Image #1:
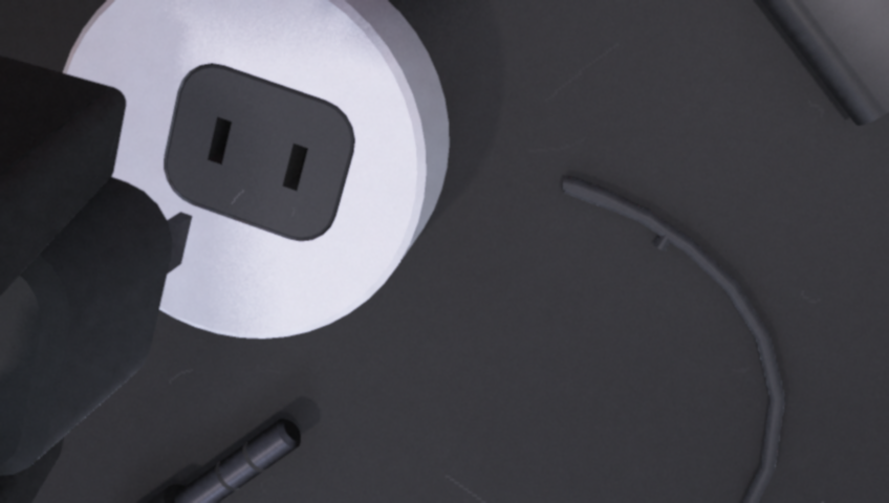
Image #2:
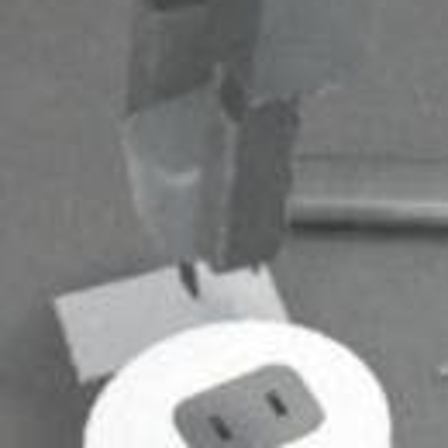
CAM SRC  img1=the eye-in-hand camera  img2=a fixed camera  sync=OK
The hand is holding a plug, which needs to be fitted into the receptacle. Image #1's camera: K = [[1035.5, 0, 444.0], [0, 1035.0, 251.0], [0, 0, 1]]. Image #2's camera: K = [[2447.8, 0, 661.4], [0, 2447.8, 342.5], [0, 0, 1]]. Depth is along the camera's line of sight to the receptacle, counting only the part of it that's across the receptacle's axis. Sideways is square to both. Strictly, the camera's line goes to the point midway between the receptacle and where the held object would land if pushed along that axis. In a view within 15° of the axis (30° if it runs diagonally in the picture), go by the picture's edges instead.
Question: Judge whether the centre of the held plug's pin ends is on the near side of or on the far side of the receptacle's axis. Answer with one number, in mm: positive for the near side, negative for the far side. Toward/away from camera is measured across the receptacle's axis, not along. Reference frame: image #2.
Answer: -0.6
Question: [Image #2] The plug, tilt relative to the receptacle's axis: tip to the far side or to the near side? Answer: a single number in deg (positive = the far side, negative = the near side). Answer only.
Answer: -0.7
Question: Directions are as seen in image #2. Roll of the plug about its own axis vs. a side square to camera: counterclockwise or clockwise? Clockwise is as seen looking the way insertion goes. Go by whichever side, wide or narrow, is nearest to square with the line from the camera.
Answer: Counterclockwise
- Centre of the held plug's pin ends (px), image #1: (133, 219)
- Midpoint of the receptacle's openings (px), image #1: (257, 154)
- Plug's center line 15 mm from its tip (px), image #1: (67, 257)
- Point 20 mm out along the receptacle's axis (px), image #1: (206, 185)
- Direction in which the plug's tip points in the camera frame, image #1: [0.18, -0.29, 0.94]
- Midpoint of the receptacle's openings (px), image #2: (248, 415)
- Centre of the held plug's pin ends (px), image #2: (221, 277)
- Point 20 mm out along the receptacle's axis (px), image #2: (238, 350)
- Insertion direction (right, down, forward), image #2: [-0.02, 0.67, 0.74]
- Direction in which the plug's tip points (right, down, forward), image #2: [-0.02, 0.68, 0.74]
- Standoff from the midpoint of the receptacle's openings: 40.9 mm
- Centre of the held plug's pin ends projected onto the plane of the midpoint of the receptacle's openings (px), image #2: (242, 414)
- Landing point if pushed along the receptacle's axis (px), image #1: (253, 147)
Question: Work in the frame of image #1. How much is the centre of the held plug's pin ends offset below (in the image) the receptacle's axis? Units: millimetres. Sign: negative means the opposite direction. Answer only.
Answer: -1.2
